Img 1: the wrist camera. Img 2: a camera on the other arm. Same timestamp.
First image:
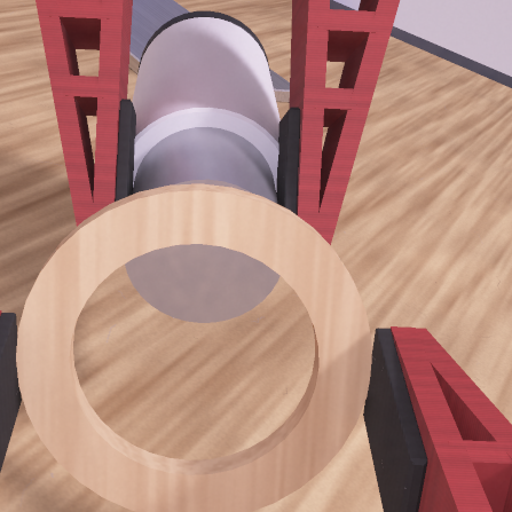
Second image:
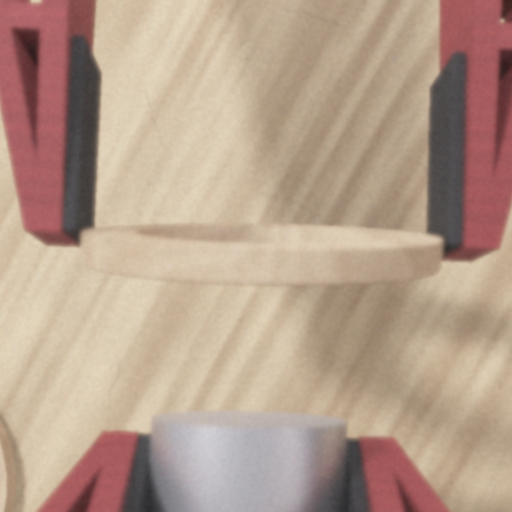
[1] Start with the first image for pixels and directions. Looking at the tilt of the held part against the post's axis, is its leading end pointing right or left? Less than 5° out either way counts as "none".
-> none

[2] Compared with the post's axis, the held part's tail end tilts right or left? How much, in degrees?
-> 1° right

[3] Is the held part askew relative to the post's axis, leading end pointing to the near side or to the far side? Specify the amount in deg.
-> 10° to the far side

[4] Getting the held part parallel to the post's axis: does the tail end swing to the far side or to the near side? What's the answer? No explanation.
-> far side

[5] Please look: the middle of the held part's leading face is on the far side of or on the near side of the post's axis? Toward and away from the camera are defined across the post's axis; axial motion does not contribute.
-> far side

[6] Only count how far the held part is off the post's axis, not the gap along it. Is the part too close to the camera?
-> No.

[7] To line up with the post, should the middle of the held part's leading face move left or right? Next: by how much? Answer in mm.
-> 1.4 mm right

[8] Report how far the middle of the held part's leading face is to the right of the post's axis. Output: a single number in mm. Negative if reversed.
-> -1.4
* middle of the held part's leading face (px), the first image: (194, 351)
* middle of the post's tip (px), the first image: (204, 253)
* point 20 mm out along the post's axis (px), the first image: (204, 322)
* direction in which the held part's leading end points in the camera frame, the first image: [0.00, -0.25, 0.97]
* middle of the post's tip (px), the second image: (249, 418)
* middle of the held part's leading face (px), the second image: (261, 264)
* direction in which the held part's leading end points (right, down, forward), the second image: [-0.02, 0.99, 0.15]
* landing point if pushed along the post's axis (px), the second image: (258, 416)
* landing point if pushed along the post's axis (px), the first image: (195, 278)

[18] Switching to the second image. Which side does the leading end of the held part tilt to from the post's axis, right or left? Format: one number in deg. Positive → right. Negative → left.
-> 0

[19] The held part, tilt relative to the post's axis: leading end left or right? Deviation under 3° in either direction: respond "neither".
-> neither
